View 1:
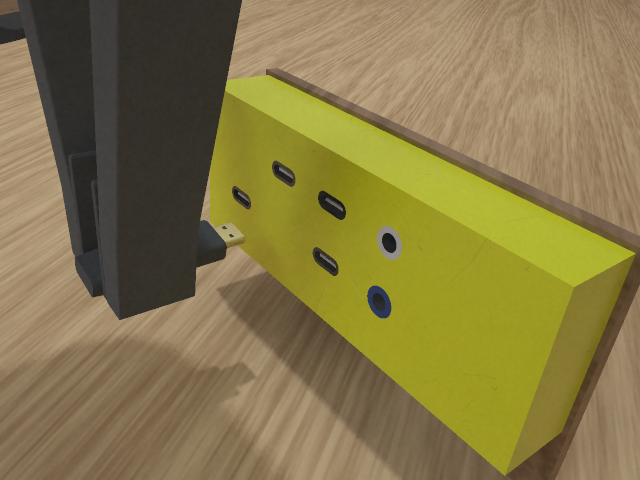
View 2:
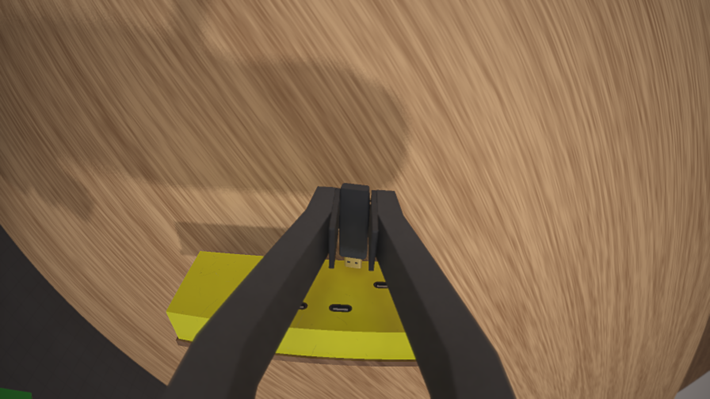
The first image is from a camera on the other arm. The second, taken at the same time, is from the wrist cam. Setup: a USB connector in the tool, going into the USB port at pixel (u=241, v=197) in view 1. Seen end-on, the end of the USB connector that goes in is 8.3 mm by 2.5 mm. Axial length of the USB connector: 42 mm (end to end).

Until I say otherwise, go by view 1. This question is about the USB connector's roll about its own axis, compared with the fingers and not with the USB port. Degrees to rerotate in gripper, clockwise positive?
-10°
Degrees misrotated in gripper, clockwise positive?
+10°
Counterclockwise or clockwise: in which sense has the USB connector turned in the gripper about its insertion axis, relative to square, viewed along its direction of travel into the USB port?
Clockwise
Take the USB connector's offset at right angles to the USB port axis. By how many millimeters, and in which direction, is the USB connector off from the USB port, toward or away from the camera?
12.3 mm toward the camera
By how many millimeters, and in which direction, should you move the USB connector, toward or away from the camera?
12.3 mm away from the camera
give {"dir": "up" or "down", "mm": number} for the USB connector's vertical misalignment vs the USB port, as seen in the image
{"dir": "down", "mm": 9.3}
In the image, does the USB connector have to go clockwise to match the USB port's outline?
No.
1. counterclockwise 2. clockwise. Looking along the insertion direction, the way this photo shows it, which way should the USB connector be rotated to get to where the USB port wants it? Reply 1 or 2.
1
